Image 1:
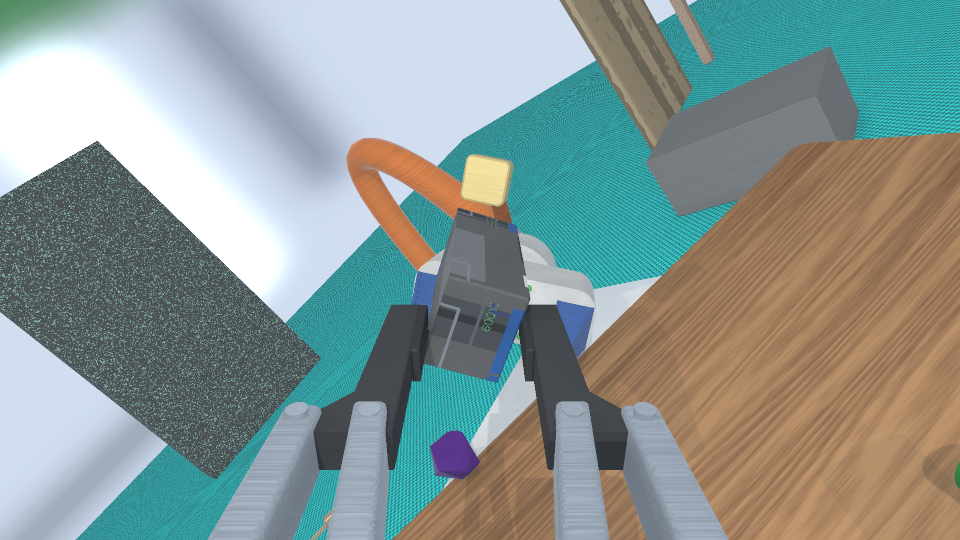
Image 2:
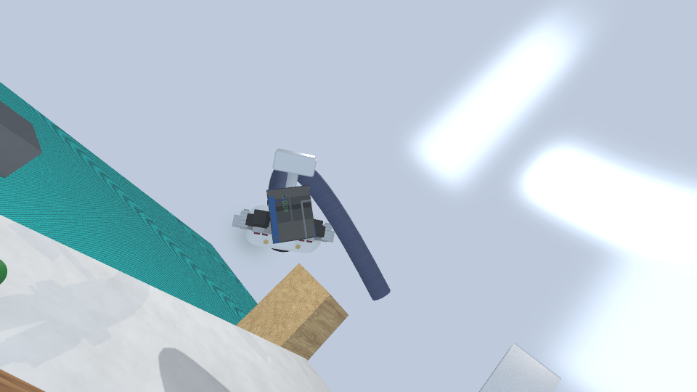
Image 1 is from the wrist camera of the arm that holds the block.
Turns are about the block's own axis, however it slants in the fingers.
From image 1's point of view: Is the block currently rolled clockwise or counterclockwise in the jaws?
clockwise
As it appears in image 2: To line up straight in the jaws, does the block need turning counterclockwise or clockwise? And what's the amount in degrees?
18° clockwise
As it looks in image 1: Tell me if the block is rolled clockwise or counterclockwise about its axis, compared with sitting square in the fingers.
clockwise
